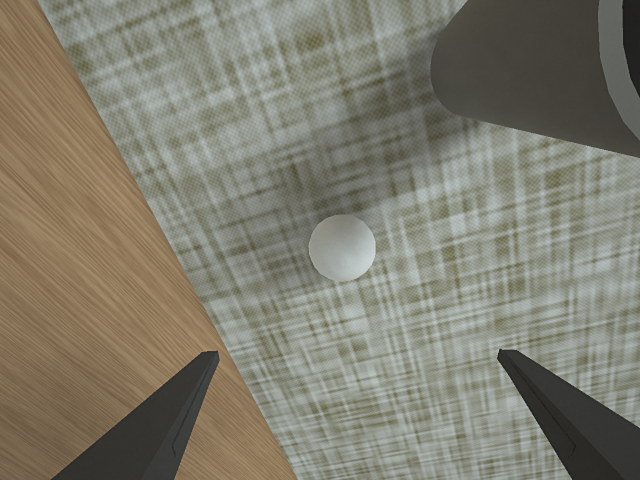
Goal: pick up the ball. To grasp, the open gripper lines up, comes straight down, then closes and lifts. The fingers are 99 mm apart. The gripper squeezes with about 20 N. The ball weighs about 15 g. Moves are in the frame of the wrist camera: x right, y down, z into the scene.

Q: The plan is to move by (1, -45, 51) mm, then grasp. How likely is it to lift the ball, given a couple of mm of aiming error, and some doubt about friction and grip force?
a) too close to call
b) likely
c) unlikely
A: a

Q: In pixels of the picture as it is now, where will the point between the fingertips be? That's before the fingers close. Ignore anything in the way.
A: (346, 231)

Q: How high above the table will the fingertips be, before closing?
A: 21 mm

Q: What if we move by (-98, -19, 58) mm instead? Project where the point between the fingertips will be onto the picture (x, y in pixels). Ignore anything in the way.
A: (167, 279)

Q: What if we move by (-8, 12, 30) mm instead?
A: (330, 354)
